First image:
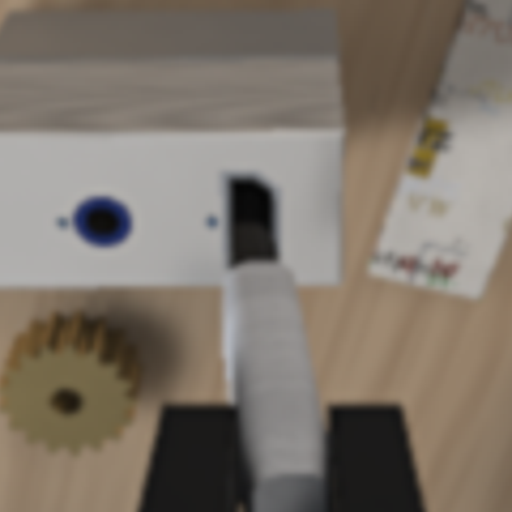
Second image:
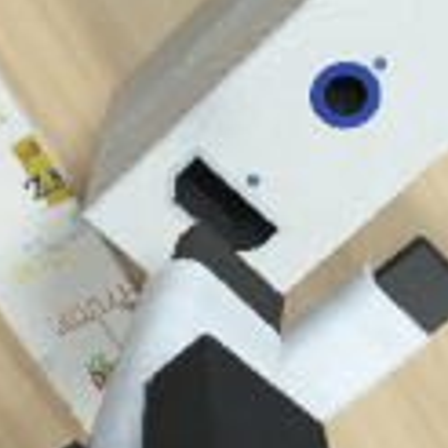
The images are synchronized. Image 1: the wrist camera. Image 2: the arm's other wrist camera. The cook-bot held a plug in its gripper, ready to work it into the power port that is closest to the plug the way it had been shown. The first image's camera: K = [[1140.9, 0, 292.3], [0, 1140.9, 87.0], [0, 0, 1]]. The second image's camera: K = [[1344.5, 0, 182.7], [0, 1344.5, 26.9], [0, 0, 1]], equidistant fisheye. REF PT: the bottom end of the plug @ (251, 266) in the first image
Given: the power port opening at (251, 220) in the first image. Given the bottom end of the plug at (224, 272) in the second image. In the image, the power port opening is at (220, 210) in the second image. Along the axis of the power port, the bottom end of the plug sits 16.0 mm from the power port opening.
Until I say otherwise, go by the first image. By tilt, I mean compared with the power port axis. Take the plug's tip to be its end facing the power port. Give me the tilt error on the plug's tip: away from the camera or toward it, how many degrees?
Toward the camera, 2°

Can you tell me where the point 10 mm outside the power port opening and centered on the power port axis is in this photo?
(250, 254)

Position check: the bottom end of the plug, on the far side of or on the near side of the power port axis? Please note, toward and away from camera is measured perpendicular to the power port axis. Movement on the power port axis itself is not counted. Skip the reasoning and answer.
Near side

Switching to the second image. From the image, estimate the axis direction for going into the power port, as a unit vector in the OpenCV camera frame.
[0.05, -0.31, 0.95]

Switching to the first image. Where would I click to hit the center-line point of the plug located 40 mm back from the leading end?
(280, 461)

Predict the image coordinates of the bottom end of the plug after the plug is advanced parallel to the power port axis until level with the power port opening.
(254, 211)

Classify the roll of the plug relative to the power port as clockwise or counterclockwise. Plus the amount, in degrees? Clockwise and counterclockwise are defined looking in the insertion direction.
Clockwise, 1°

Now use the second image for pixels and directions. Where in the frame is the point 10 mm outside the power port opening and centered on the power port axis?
(218, 241)

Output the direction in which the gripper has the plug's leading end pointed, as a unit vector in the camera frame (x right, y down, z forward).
[0.16, -0.35, 0.92]

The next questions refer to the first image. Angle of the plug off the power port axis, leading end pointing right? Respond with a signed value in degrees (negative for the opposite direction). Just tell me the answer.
-7

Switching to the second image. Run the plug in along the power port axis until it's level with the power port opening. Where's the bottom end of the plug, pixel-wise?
(227, 220)

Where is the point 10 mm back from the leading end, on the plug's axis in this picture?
(214, 312)
